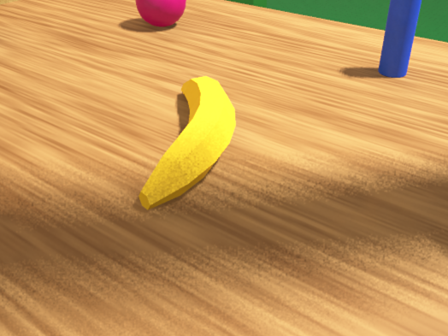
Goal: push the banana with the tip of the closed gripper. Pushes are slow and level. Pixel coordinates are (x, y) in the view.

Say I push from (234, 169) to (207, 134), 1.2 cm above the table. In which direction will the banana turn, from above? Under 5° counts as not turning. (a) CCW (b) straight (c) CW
c
